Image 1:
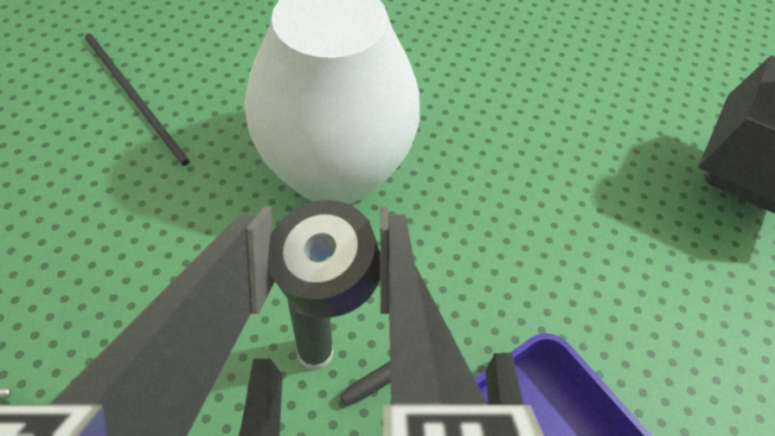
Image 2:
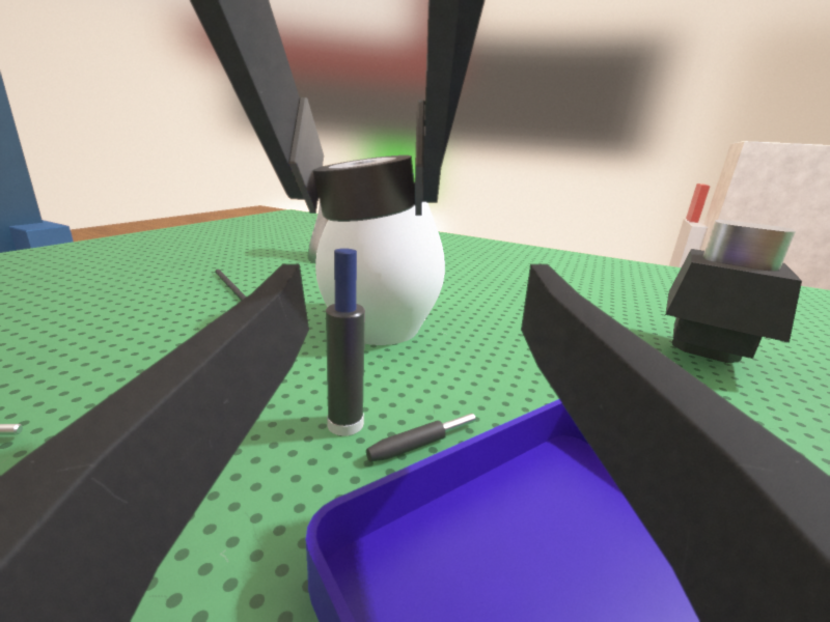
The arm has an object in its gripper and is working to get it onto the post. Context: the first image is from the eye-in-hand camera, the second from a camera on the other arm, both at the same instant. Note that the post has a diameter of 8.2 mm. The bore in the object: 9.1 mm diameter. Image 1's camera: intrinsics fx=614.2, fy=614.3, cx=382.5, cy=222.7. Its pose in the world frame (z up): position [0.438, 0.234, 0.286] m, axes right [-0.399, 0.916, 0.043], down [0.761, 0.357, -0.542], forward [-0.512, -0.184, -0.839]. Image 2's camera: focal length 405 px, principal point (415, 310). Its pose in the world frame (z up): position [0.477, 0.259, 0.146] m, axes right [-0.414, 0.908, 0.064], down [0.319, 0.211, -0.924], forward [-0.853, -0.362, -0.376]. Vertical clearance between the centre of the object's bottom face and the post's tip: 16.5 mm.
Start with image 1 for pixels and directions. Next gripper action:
Tilt the object's tail end 11° right, pivoting on its leading end. Shift the object 8 mm left and 11 mm to the far side. Then slide it straight on.
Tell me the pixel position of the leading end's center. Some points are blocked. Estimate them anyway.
(331, 270)
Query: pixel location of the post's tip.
(304, 266)
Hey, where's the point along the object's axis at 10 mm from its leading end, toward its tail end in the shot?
(323, 254)
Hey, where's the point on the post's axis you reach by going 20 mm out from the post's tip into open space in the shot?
(299, 233)
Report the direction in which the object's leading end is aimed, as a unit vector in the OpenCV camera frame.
[0.14, 0.49, 0.86]
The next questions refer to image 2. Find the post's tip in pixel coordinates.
(345, 251)
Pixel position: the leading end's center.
(370, 210)
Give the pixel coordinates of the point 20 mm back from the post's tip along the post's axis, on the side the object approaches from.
(345, 193)
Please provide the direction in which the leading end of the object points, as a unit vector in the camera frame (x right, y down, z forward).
[0.12, 0.90, 0.42]
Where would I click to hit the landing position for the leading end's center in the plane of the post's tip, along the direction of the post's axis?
(369, 260)
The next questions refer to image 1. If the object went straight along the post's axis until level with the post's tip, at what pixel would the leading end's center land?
(332, 295)
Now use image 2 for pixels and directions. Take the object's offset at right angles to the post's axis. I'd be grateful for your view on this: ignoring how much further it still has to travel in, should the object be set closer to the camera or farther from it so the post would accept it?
farther
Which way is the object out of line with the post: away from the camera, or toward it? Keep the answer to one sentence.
It is out of line toward the camera.
